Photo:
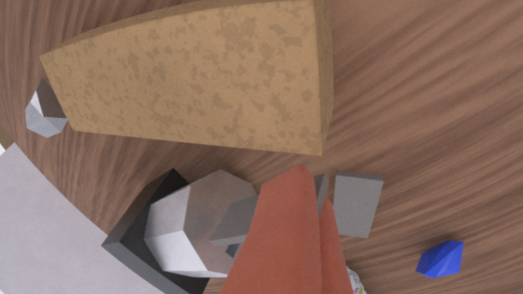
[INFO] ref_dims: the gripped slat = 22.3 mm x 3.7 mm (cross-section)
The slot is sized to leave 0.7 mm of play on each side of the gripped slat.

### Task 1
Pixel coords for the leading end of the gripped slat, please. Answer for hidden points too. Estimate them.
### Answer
(223, 223)
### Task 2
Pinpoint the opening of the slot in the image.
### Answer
(238, 234)
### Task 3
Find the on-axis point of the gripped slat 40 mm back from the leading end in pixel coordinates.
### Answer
(300, 204)
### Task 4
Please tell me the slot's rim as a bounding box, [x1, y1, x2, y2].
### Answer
[225, 213, 250, 257]
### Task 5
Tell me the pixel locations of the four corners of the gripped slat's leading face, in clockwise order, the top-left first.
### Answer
(231, 202), (236, 208), (214, 246), (208, 240)
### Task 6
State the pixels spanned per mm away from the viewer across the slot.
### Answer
1.5
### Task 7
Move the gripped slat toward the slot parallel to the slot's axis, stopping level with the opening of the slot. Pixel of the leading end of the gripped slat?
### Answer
(210, 226)
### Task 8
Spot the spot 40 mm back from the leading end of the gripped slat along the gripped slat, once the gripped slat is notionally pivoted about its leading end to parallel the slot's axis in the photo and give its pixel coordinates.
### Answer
(297, 204)
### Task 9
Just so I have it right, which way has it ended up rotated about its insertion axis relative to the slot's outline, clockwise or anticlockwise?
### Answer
Clockwise
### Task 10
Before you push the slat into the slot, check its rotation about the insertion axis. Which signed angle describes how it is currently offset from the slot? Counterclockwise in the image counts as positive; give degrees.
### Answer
-4°
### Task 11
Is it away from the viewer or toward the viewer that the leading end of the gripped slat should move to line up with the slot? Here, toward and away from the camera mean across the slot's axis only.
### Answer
Away
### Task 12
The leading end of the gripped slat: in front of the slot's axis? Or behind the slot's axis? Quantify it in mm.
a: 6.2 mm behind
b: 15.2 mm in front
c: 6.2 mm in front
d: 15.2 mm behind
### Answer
b
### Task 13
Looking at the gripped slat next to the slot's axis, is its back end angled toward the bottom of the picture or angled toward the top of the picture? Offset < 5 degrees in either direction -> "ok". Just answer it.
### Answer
ok
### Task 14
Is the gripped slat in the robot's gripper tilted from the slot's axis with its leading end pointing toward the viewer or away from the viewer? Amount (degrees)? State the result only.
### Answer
Toward, 3 degrees
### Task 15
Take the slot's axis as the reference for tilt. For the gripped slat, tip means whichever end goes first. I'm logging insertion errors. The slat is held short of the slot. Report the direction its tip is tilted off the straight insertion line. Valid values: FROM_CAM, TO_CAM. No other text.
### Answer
TO_CAM
